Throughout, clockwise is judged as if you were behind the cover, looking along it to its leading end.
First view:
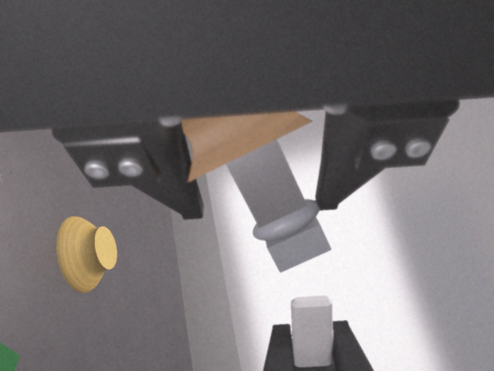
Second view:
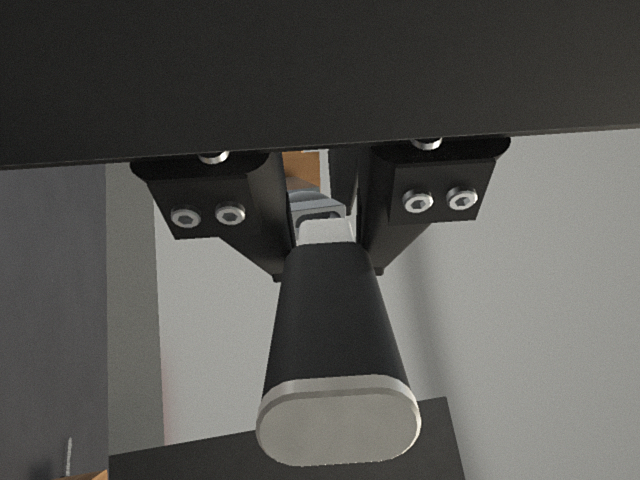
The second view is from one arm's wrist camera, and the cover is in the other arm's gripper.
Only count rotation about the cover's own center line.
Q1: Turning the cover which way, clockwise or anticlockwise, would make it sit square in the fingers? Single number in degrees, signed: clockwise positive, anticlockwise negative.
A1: +2
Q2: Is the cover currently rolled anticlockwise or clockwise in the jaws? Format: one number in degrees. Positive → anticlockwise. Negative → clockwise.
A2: +2
